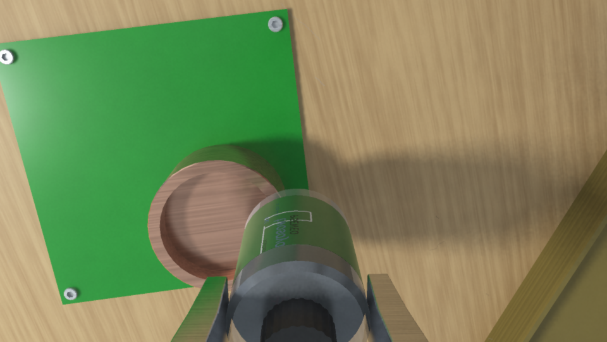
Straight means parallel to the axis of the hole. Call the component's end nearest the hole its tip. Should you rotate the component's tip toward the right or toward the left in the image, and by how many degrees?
Toward the left, 2°

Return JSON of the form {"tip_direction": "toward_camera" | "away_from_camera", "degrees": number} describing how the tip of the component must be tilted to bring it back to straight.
{"tip_direction": "away_from_camera", "degrees": 4}

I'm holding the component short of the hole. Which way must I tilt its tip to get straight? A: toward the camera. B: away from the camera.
B

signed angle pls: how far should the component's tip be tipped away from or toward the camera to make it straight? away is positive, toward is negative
+4°

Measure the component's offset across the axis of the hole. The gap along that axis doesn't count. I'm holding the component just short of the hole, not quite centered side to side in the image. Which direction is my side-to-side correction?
Leftward.

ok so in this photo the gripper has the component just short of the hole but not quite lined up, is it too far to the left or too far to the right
too far to the right
